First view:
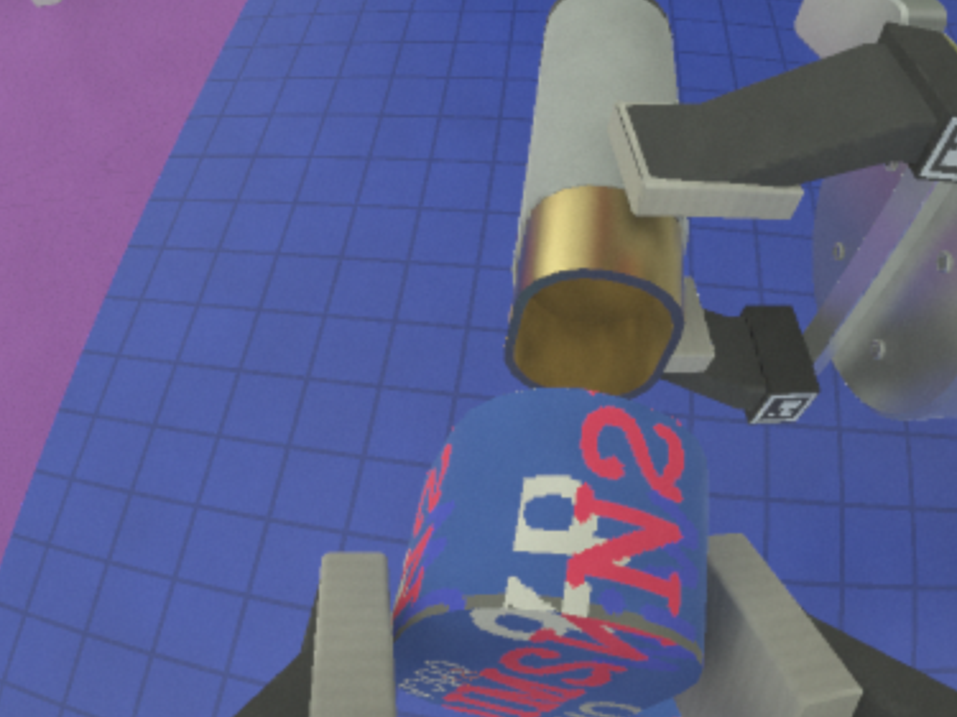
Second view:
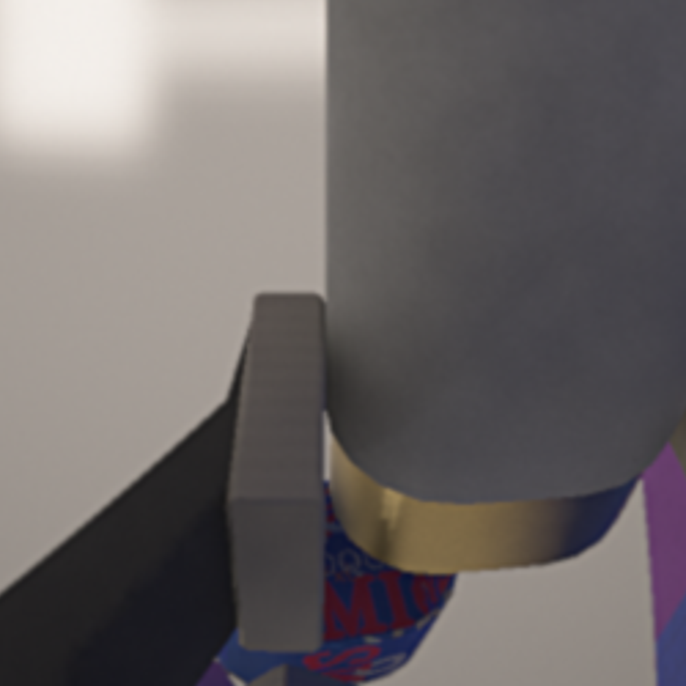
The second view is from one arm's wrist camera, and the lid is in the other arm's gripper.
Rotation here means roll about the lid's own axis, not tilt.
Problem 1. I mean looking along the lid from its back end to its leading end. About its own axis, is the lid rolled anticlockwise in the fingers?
no
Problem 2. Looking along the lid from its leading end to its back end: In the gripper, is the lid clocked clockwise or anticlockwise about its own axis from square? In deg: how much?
anticlockwise, 12°
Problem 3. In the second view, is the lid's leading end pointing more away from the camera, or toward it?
toward
